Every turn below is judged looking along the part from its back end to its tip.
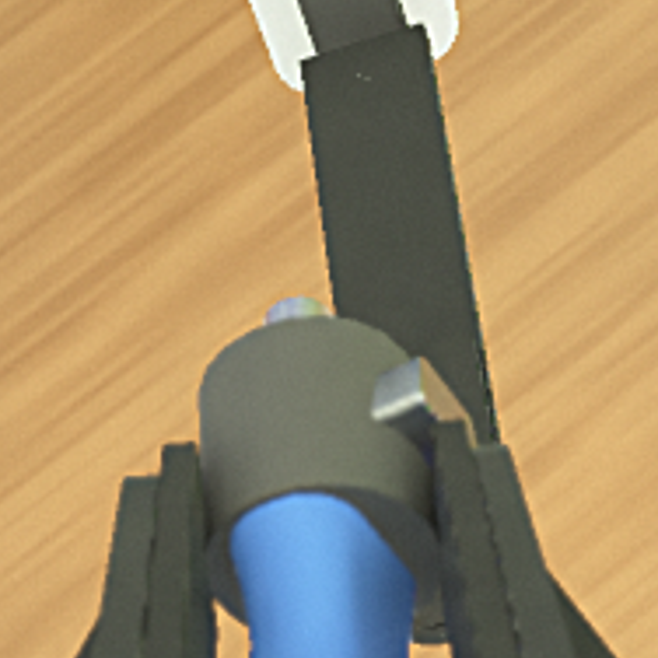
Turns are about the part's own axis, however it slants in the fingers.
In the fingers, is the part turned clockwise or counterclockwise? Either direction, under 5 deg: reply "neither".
Counterclockwise
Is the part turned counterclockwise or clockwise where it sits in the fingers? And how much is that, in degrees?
26 deg counterclockwise
